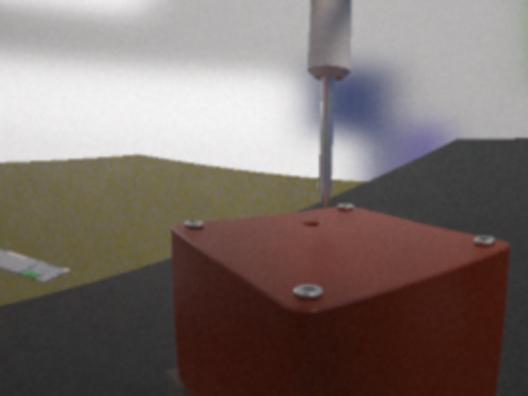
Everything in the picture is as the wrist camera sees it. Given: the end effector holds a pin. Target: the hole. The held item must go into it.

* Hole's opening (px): (311, 223)
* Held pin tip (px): (324, 207)
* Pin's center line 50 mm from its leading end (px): (329, 33)
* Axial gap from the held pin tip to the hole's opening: 4.0 mm
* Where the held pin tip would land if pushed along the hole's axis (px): (324, 221)
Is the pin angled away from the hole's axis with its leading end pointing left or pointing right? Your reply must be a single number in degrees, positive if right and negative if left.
-1
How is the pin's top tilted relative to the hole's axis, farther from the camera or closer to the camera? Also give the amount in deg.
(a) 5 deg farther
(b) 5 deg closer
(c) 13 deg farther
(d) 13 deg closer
c
